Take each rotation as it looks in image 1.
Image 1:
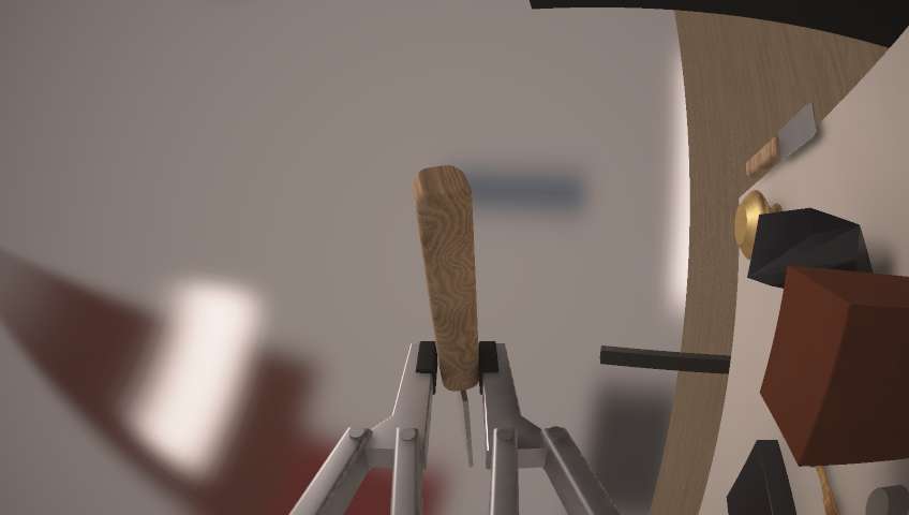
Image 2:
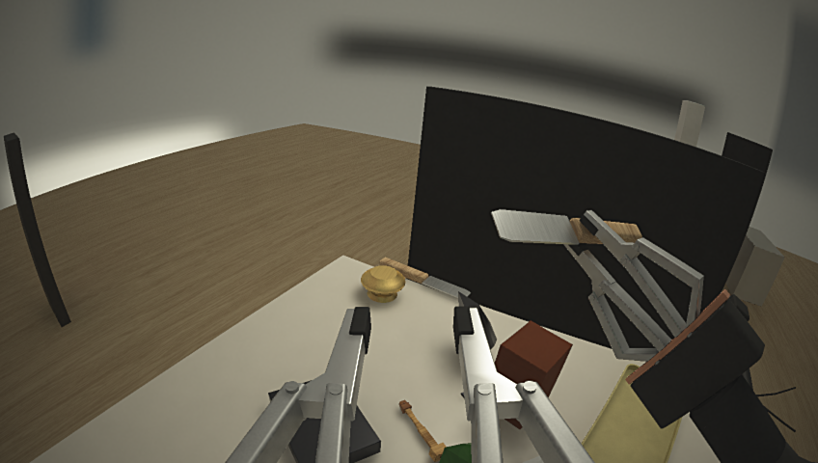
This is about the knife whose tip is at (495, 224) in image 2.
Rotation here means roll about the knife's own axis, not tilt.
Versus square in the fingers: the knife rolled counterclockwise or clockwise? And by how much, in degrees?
11° counterclockwise
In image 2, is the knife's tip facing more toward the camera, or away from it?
toward
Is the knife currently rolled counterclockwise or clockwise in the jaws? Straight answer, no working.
counterclockwise
